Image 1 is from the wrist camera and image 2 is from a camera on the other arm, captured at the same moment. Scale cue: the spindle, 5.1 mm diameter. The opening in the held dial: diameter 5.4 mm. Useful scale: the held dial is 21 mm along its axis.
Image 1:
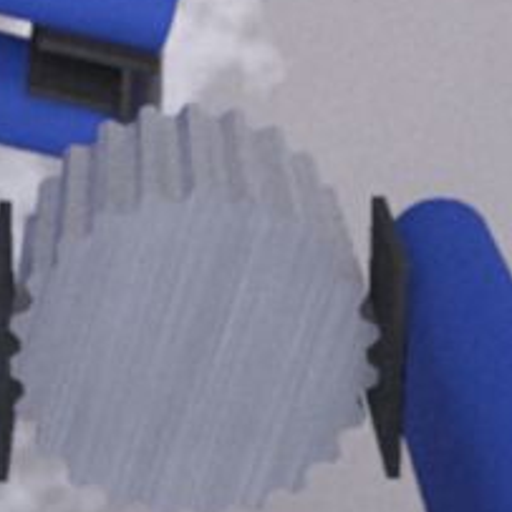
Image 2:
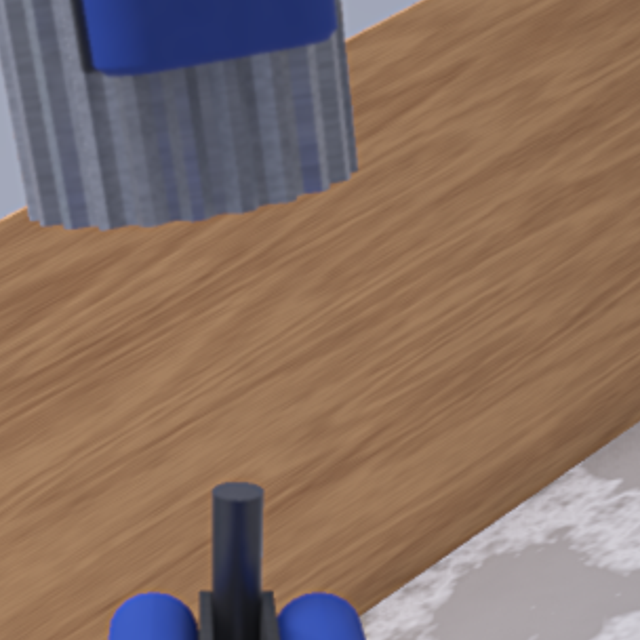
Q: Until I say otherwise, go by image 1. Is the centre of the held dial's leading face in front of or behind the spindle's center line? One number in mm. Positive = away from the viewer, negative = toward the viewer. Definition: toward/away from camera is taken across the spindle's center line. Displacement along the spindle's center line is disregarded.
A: -3

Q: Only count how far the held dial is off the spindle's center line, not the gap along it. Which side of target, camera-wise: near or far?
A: Near.

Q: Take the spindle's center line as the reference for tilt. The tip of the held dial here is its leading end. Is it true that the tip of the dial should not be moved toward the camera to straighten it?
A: No

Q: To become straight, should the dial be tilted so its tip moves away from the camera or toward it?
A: It should be tilted so its tip moves toward the camera.

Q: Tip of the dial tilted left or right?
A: Left

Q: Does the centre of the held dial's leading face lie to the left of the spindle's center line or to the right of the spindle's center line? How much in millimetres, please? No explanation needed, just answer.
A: right, 5 mm

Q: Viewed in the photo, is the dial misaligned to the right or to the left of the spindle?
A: Right

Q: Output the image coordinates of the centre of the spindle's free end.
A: (138, 139)

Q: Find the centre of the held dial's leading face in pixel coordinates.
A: (185, 256)

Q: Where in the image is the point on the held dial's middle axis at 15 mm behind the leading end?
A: (190, 328)

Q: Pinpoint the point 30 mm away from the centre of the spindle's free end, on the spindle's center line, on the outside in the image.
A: (130, 292)

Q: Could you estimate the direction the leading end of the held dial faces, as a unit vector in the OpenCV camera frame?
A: [-0.01, -0.32, 0.95]

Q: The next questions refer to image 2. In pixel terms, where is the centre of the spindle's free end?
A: (237, 490)

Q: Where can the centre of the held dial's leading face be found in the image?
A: (192, 189)

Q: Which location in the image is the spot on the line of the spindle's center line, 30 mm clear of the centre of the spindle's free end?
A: (242, 180)

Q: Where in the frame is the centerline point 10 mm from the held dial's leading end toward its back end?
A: (176, 78)

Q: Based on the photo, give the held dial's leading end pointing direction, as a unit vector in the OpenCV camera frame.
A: [0.14, 0.92, 0.37]

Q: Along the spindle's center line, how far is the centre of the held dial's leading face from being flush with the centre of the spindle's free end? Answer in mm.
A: 28 mm

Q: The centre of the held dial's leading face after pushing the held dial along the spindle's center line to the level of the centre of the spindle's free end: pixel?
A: (192, 476)

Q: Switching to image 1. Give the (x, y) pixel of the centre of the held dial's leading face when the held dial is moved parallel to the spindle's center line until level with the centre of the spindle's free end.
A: (186, 114)
